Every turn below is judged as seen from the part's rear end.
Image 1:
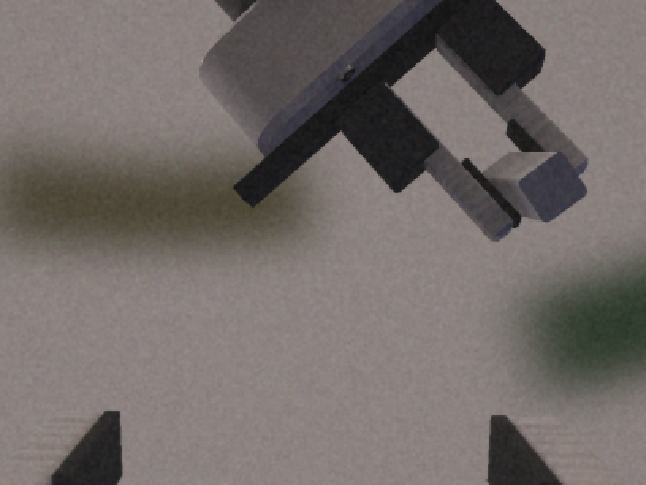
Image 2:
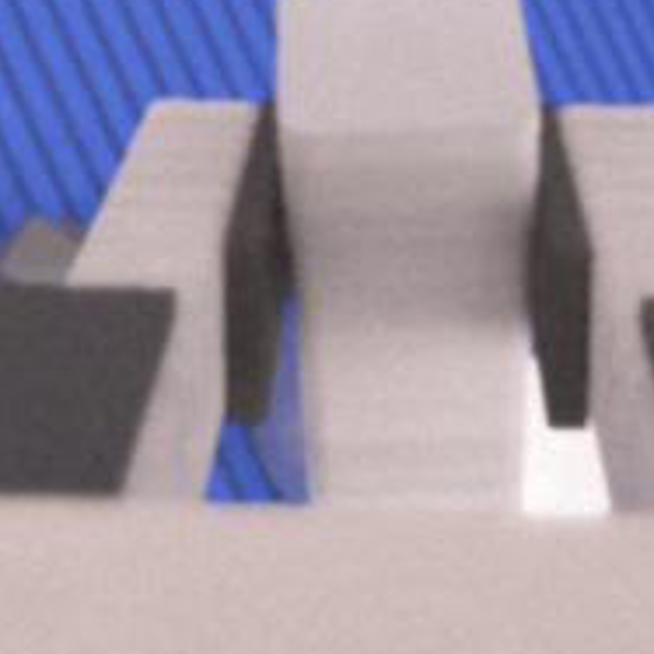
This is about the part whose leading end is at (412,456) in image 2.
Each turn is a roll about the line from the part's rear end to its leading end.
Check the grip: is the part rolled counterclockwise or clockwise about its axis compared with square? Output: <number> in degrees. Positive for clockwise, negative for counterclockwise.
-4
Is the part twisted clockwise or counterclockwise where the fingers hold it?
counterclockwise
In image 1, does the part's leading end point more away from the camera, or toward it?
toward
